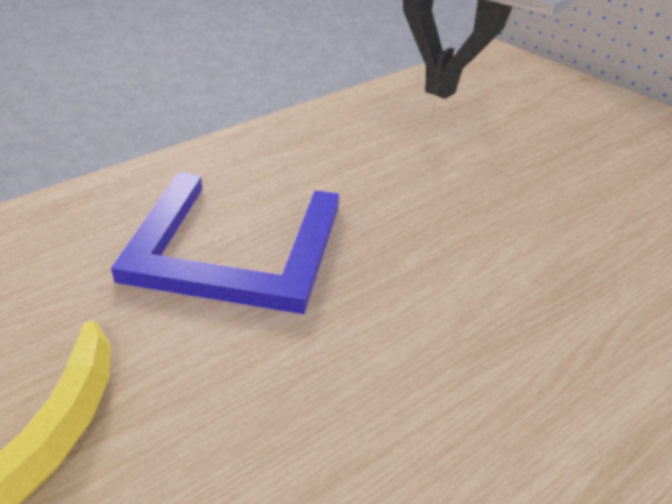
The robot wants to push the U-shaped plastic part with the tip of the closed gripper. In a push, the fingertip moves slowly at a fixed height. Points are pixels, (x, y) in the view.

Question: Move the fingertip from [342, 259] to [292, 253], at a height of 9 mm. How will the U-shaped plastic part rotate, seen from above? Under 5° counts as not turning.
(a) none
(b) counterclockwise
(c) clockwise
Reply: a
